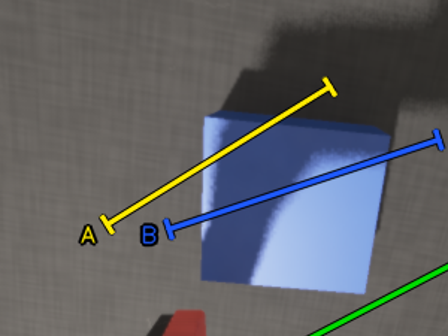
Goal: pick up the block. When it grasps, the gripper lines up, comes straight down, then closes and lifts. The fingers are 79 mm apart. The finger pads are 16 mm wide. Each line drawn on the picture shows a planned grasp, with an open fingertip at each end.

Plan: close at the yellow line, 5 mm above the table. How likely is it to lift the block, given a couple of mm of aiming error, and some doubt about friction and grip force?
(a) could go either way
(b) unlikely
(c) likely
b
